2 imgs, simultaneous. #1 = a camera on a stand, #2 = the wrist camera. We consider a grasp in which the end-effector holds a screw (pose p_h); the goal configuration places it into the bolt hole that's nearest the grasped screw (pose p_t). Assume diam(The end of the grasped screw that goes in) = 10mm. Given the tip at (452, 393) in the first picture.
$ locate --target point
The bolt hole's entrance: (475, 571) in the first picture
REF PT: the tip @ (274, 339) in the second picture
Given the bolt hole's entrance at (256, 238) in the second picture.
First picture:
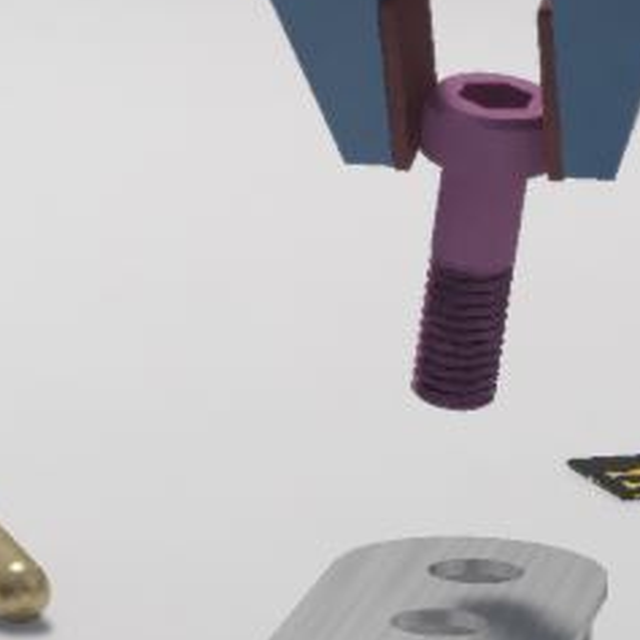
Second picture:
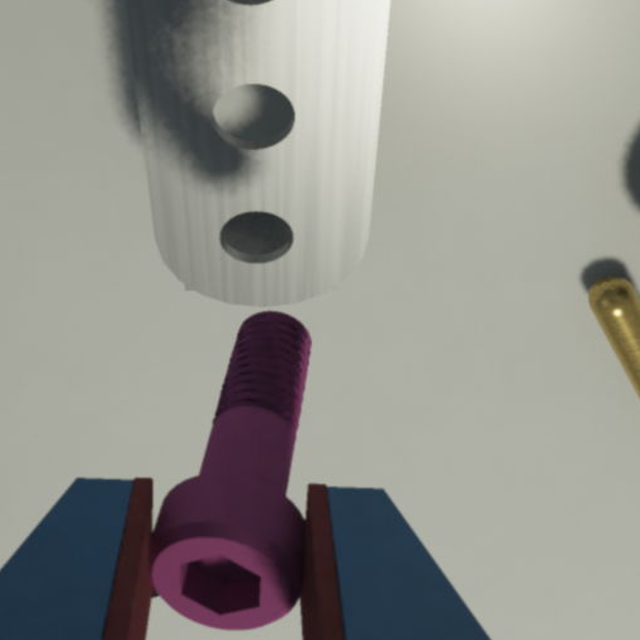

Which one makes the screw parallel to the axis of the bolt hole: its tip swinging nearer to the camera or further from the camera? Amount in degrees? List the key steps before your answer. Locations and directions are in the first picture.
If it were straight, the screw would be seen about 77° from end-on
It's seen about 64° from end-on
Its tail end leans 77 - 64 = 13° nearer to the camera, so its tip points further from the camera
=> nearer, 13°
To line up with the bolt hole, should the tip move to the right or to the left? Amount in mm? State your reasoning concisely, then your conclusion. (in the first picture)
Tip at (452, 393), bolt hole at (475, 571)
Gap along the axis ≈ 22.1 mm
Pushed straight in, it lands at (449, 577)
Its miss has a component of 26.2 px to the left
Scale that way ≈ 8.7 px/mm
Offset = 26.2 / 8.7 = 3.0 mm
=> right, 3.0 mm
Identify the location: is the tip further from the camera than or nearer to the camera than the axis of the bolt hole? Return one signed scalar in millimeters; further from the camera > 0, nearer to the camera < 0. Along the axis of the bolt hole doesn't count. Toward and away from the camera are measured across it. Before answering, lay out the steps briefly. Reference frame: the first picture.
The first picture: tip at (452, 393), bolt hole at (475, 571)
The second picture: tip at (274, 339), bolt hole at (256, 238)
Let g be the gap along the axis, d the offset away from the first picture's camera, and s the offset to the right in the first picture
s ≈ -3.0 mm
In the first picture it looks 20.5 mm out along the axis: 0.96 g + 0.27 d = 20.5
In the second picture it looks 13.1 mm out along the axis: 0.71 g + 0.69 d + 0.13 s = 13.1
Solving: g = 22.3 mm, d = -3.4 mm
=> -3.4
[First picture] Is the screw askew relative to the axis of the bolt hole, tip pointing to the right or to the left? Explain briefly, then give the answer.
Tip at (452, 393)
30 mm back along its center line: (486, 157)
If it were straight, that would be at (456, 138)
The difference has a component of 30.2 px to the right
At about 8.97 px/mm, that's 30.2 / 8.97 = 3.4 mm
Its tail end leans asin(3.4 / 30) = 7° that way, so its tip points to the left
=> left
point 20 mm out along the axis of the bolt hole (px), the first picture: (478, 405)
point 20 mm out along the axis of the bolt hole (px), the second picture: (256, 343)
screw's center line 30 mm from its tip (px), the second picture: (234, 522)
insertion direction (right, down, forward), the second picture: [0.01, -0.68, 0.73]
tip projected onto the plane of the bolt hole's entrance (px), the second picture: (272, 220)
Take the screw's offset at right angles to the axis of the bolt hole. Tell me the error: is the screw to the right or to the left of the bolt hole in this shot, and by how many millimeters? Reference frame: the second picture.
To the right, 2.4 millimeters
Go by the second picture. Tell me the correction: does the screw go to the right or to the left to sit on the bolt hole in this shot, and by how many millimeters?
To the left, 2.4 millimeters
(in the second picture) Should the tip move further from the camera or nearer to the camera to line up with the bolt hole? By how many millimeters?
further, 3.6 mm
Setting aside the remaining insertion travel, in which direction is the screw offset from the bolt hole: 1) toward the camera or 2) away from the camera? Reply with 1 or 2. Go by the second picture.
1
